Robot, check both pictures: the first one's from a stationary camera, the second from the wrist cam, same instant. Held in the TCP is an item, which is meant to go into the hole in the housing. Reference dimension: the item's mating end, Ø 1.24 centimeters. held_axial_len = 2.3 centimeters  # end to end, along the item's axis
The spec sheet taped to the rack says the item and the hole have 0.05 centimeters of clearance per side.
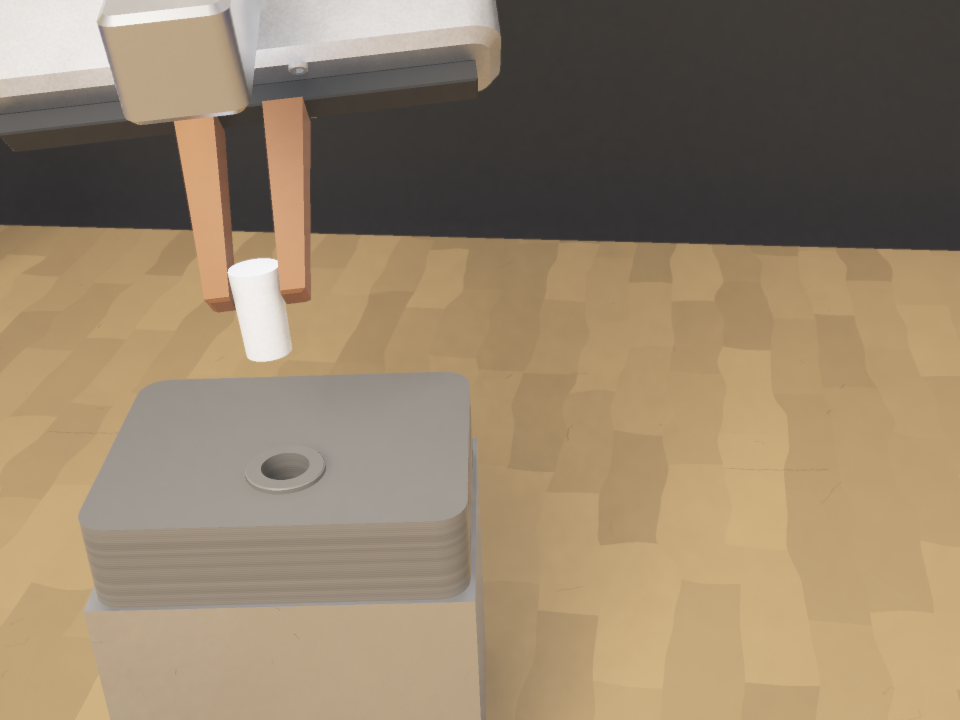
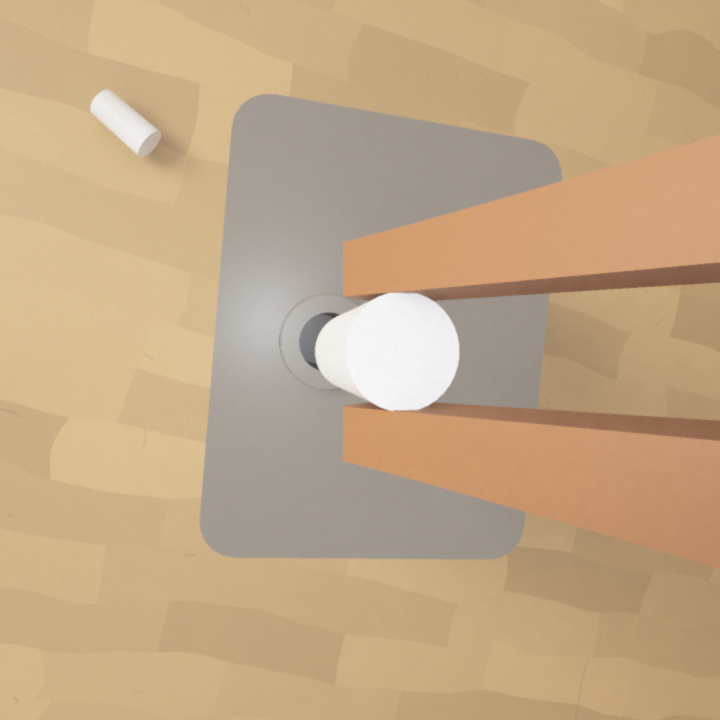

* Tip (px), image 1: [269, 351]
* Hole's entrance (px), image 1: [285, 466]
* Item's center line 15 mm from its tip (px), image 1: [259, 298]
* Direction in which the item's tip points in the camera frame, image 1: [0.10, 0.90, 0.41]
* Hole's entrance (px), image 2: [329, 342]
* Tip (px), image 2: [353, 351]
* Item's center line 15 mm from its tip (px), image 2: [381, 351]
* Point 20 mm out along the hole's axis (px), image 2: [341, 346]
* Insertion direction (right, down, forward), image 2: [-0.18, -0.06, 0.98]
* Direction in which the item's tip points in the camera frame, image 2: [-0.26, 0.00, 0.97]
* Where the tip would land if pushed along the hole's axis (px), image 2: [327, 342]
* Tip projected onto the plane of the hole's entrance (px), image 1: [285, 467]
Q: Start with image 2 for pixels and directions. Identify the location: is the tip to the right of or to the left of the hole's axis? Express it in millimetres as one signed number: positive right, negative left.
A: 0
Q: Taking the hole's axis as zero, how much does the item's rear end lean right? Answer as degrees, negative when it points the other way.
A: 5
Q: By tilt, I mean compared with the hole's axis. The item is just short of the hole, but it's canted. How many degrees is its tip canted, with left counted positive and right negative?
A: +5°
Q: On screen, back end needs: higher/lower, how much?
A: Lower, 3°
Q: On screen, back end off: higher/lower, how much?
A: Higher, 3°
